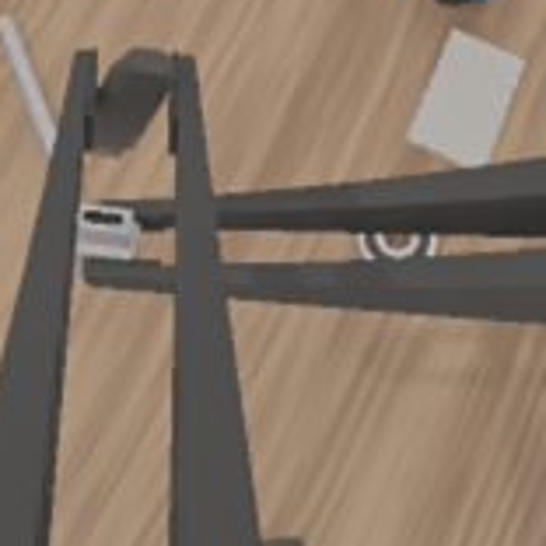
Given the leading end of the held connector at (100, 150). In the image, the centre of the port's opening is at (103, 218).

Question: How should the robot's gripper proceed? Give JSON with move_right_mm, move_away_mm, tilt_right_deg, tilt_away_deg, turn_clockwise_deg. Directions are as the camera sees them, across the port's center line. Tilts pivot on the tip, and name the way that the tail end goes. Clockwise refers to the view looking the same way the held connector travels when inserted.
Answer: {"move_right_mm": -0.5, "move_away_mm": -1.9, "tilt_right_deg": -14, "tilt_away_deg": 4, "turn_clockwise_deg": 6}
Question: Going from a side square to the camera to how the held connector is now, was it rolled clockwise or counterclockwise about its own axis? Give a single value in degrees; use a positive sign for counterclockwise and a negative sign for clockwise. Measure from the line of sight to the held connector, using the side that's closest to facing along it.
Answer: 22
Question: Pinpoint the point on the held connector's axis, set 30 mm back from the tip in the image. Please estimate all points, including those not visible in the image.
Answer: (143, 72)
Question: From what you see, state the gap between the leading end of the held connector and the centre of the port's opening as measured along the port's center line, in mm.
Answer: 25.9 mm
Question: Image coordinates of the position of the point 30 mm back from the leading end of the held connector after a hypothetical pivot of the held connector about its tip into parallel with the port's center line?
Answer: (94, 61)
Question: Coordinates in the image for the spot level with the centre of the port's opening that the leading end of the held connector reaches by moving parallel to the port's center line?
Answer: (105, 209)
